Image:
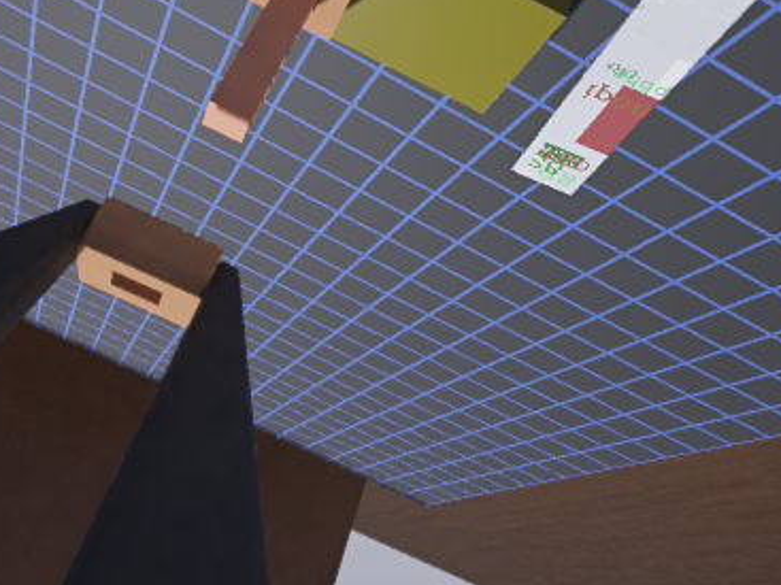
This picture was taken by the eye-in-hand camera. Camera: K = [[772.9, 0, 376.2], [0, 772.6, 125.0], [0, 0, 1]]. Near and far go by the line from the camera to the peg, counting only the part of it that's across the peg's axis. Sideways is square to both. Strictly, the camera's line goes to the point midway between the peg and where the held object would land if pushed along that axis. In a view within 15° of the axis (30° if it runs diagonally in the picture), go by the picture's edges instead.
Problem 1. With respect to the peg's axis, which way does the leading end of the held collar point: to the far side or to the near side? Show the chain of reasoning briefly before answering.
Leading end at (161, 241)
10 mm back along its center line: (127, 304)
If it were straight, that would be at (127, 303)
The difference has a component of 2.1 px to the far side
At about 2.42 px/mm, that's 2.1 / 2.42 = 0.9 mm
Its rear end leans asin(0.9 / 10) = 5° that way, so its leading end points to the near side
Final answer: near side

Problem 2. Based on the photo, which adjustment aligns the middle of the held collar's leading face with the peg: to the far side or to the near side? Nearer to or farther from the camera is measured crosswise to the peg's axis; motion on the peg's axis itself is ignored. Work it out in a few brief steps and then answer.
Leading end at (161, 241), peg at (225, 122)
Gap along the axis ≈ 19.7 mm
Pushed straight on, it lands at (219, 138)
Its miss has a component of 16.8 px to the far side
Scale that way ≈ 3.4 px/mm
Offset = 16.8 / 3.4 = 4.9 mm
Final answer: near side
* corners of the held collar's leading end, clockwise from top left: (107, 193), (225, 248), (209, 282), (104, 235)
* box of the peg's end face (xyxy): [202, 100, 250, 142]
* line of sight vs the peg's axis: 58°
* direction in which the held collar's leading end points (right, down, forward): [0.32, -0.78, 0.53]
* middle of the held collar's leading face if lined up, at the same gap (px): (166, 227)
